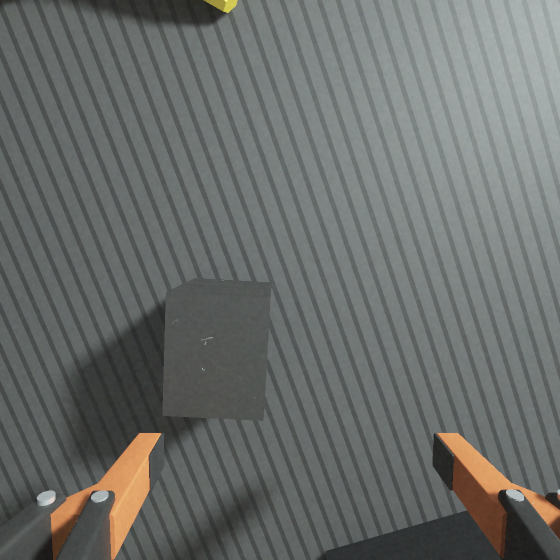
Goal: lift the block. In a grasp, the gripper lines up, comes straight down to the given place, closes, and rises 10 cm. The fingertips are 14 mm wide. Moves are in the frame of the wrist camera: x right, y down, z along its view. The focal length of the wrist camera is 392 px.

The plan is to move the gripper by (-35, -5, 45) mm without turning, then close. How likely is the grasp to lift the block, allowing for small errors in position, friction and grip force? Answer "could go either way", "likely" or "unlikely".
unlikely

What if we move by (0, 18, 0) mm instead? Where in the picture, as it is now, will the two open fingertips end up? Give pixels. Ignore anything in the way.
(164, 494) and (432, 493)

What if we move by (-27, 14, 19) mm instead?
(114, 461) and (354, 461)
